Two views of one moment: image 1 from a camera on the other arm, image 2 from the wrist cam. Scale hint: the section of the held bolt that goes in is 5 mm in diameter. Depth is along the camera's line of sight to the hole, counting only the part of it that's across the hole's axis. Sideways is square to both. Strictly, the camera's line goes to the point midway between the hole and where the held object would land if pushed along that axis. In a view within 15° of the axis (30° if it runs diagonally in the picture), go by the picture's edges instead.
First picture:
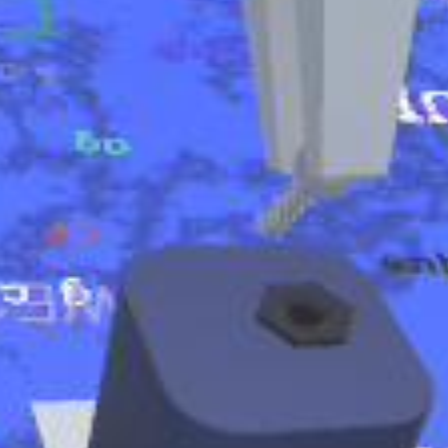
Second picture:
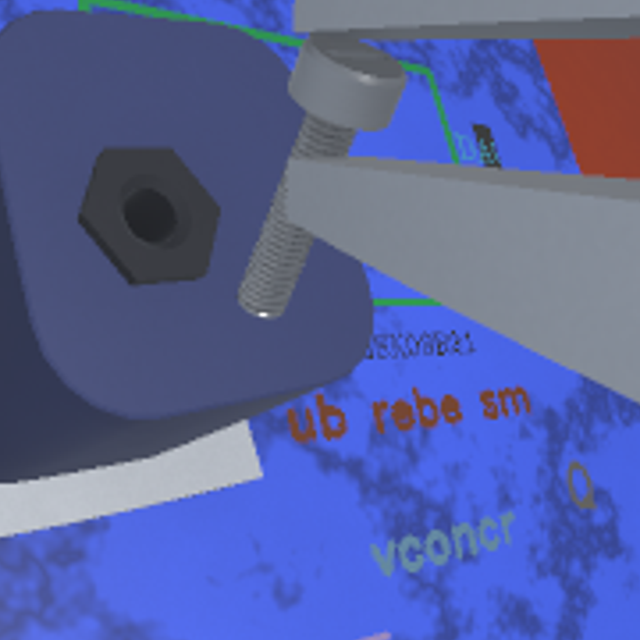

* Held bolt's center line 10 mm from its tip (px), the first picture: [291, 201]
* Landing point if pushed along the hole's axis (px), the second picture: [217, 328]
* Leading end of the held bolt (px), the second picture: [260, 303]
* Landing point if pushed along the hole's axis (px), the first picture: [259, 262]
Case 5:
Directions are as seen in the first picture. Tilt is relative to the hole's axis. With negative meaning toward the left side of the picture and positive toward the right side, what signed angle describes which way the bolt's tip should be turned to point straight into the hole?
+15°
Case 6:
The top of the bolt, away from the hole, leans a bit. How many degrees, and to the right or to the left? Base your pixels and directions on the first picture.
15° to the right
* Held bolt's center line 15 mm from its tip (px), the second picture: [311, 174]
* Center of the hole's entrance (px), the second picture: [155, 211]
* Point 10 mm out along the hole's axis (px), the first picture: [320, 262]
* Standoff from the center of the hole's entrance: 8 mm
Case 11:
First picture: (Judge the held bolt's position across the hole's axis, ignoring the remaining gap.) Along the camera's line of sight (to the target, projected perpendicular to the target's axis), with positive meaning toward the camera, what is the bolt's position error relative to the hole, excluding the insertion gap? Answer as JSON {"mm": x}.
{"mm": -10}
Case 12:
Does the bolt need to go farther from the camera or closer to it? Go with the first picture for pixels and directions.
Closer to the camera, by 10 mm.
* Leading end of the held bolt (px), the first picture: [269, 224]
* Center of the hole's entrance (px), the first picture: [306, 310]
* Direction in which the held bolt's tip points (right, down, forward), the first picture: [-0.21, 0.33, 0.92]
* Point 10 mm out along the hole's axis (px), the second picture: [203, 170]
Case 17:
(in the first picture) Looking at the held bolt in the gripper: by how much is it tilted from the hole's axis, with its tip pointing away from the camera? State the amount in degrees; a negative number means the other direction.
28
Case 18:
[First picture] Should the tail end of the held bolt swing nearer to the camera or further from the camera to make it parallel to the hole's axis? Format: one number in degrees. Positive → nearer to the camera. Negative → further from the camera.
-28
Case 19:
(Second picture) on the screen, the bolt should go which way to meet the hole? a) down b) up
b
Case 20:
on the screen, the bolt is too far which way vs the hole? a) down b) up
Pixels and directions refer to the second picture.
a
